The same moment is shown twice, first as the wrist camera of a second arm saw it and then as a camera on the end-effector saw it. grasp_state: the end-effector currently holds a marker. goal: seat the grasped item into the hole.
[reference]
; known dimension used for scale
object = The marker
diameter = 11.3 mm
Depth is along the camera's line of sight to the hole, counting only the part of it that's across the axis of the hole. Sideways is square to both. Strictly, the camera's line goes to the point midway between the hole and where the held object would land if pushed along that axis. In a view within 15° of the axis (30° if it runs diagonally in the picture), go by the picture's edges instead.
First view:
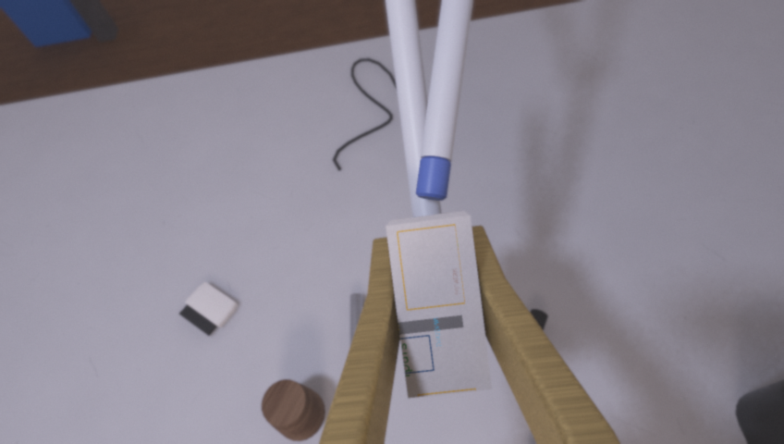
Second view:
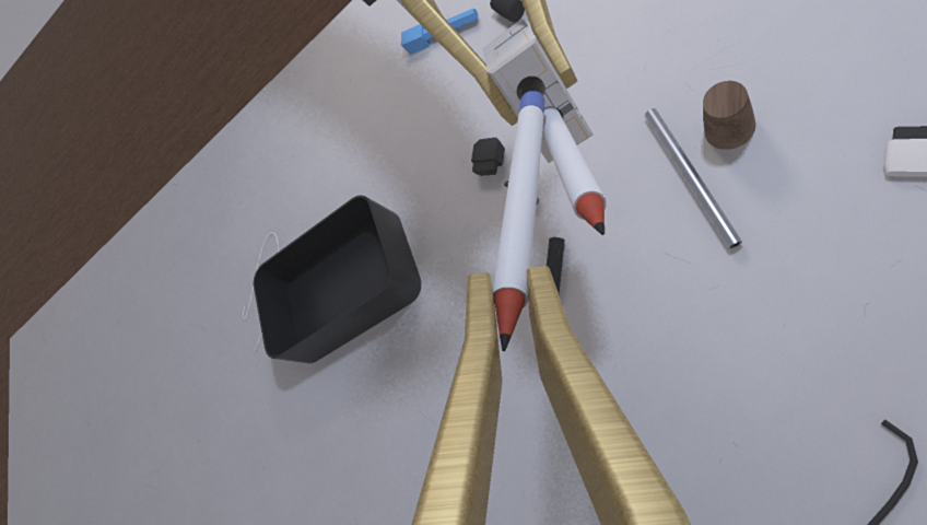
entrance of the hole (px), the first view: [428, 215]
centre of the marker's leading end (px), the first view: [430, 198]
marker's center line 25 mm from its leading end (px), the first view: [440, 129]
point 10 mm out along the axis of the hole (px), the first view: [425, 187]
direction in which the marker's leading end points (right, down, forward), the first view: [-0.14, 0.99, -0.06]
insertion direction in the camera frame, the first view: [0.13, 0.99, 0.01]
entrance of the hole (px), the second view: [530, 90]
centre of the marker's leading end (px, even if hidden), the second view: [532, 101]
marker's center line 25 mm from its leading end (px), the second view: [529, 129]
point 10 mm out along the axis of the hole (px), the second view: [533, 96]
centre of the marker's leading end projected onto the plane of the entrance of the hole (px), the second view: [531, 97]
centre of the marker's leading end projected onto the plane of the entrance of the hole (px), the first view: [432, 214]
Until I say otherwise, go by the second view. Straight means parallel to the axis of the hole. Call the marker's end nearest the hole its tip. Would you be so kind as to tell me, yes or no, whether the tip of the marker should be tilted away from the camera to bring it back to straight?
Yes
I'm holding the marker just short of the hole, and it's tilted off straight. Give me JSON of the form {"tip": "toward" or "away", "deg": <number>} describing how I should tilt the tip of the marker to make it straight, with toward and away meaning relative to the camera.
{"tip": "away", "deg": 7}
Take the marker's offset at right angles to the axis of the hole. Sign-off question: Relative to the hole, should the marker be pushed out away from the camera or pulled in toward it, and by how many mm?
In toward the camera, 3.1 mm
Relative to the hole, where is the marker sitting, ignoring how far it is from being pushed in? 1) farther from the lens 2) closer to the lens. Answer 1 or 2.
1
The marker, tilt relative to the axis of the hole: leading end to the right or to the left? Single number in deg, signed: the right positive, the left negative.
14
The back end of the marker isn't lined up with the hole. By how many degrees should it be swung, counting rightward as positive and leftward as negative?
+14°
